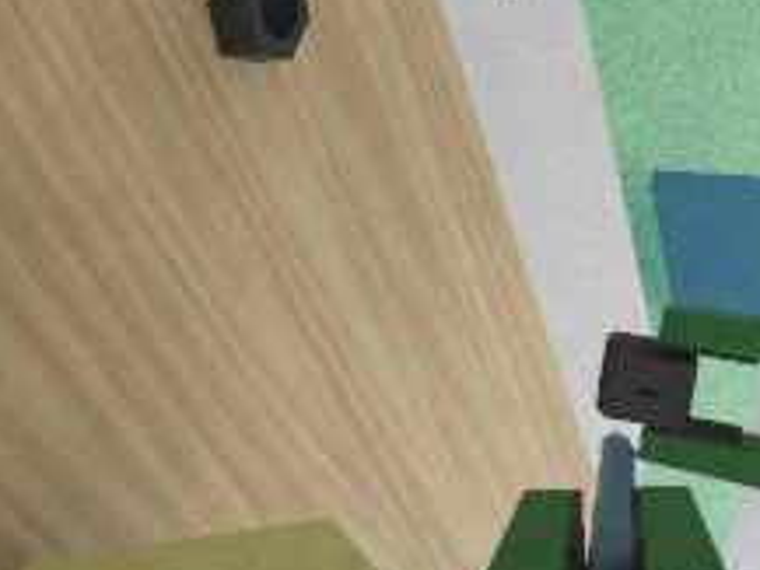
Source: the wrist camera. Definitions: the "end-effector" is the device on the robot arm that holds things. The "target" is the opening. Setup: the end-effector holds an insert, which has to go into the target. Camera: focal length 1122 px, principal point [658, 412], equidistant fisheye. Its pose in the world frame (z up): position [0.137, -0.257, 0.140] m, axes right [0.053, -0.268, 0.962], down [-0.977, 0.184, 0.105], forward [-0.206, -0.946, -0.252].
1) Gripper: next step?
Tilt the insert's back end 4° up in the image, pivoting on its tip. Twist it 20° counterclockwise, as seen from its back end. Move the insert 6.0 mm right and 1.6 mm up in the image. Then push it straight in.

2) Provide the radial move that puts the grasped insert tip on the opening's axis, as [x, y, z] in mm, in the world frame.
[1.9, -1.8, 5.6]

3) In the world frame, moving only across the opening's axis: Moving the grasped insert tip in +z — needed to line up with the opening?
yes

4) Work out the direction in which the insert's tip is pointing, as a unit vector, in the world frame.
[0.07, -0.96, -0.28]

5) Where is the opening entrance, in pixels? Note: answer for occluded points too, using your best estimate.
[648, 392]

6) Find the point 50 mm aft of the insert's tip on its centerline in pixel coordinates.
[611, 544]

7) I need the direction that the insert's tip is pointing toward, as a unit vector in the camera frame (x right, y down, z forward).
[-0.01, -0.27, 0.96]

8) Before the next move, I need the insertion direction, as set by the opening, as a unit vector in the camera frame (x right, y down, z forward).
[-0.04, -0.21, 0.98]

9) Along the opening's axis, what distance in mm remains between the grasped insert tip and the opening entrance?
Unclear when looking along the axis: probably 14 to 38 mm. A look from the side would settle it.

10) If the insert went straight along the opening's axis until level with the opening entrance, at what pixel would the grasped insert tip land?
[619, 400]

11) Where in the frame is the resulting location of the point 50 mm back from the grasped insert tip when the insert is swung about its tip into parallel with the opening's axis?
[621, 522]
